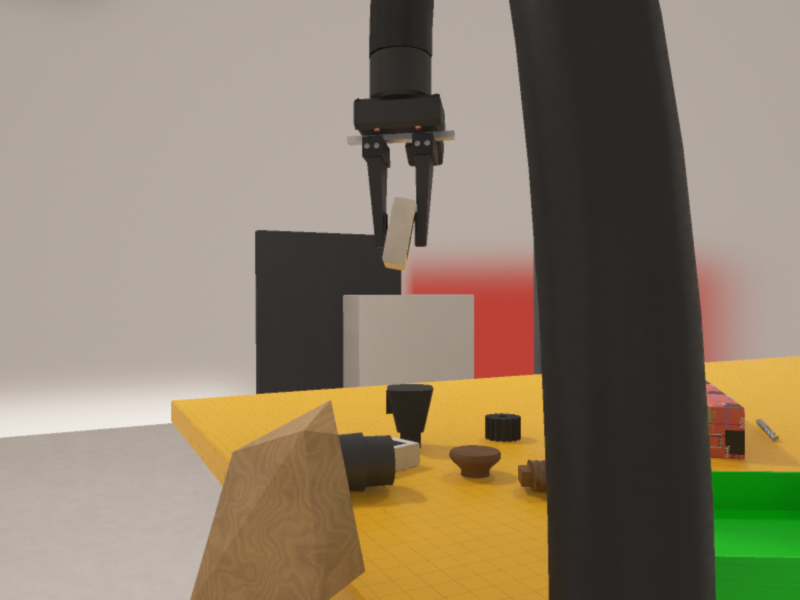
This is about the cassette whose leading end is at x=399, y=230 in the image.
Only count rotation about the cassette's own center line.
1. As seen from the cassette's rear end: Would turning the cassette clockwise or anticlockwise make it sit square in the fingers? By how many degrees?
Clockwise, 11 degrees

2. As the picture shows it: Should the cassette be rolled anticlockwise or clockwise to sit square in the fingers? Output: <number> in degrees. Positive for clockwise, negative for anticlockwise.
-11

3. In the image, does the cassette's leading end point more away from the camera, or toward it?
Toward
